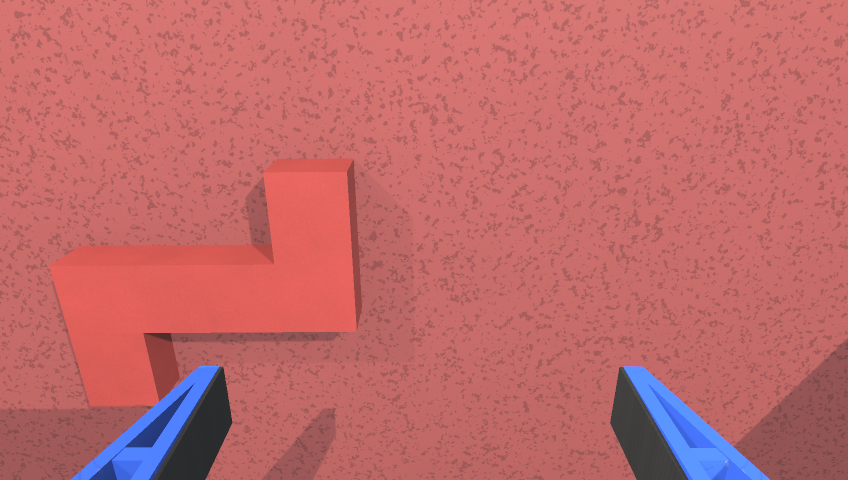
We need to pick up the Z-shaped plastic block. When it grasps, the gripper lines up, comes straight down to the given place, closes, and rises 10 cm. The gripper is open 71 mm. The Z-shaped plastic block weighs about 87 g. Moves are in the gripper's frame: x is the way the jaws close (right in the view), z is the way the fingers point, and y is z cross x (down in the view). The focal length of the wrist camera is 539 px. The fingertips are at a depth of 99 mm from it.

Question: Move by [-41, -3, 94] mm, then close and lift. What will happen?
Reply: The fingers miss it, and close on air.

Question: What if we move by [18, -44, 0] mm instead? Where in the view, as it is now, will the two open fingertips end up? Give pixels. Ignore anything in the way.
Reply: [305, 159] and [767, 160]
